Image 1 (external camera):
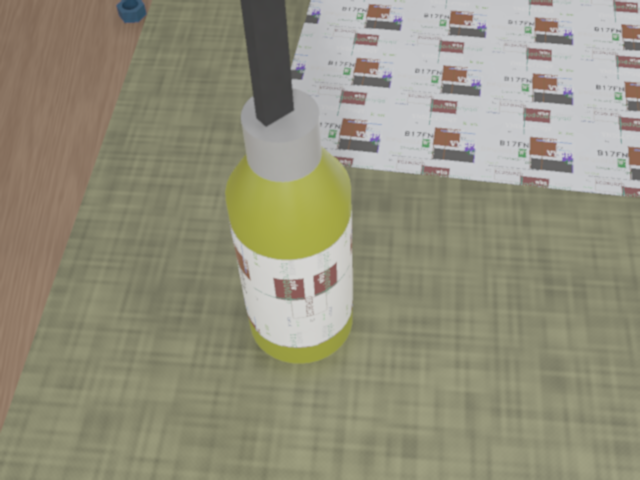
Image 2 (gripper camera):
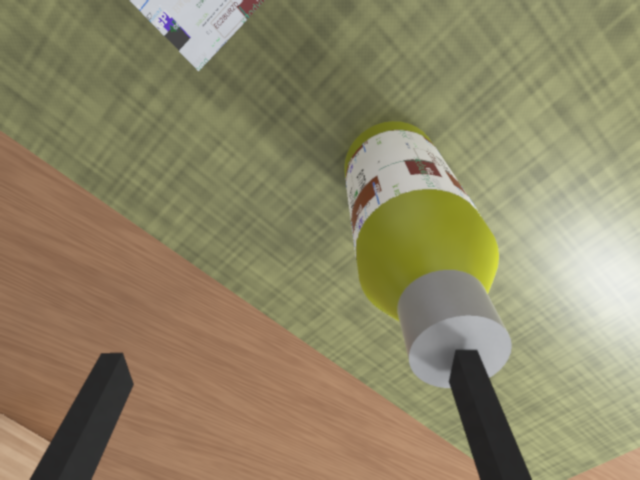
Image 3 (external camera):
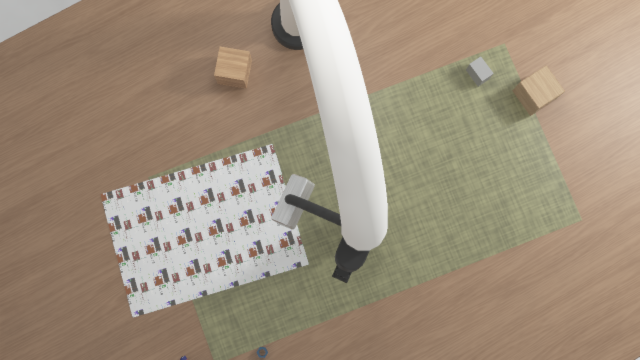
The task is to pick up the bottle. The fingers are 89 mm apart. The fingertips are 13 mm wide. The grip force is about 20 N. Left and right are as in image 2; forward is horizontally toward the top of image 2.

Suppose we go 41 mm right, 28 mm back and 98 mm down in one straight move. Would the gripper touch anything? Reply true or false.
true
